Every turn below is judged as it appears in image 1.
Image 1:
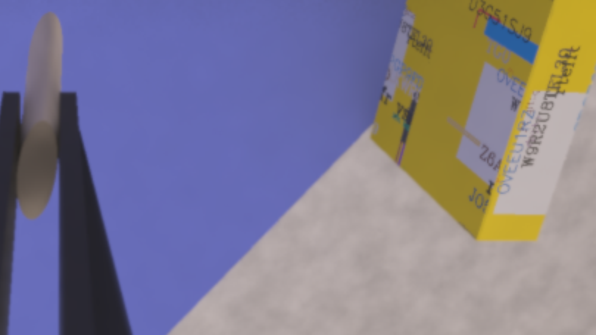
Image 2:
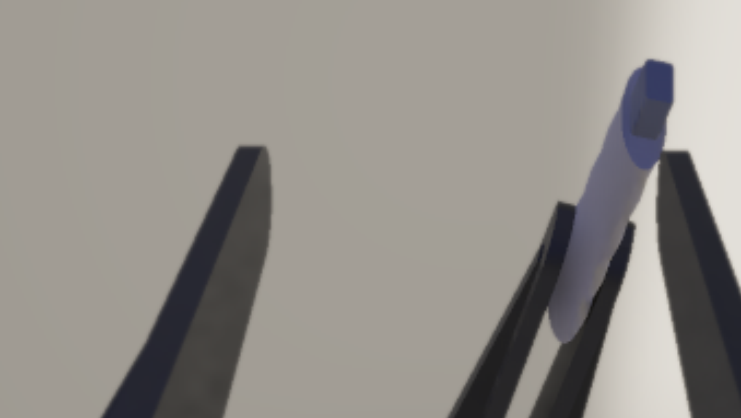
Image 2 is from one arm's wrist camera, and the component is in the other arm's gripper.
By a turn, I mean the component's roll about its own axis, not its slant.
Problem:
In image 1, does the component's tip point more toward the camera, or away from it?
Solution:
away
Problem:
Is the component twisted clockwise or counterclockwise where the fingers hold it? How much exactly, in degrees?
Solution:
clockwise, 6.5°
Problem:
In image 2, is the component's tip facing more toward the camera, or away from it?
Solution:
toward
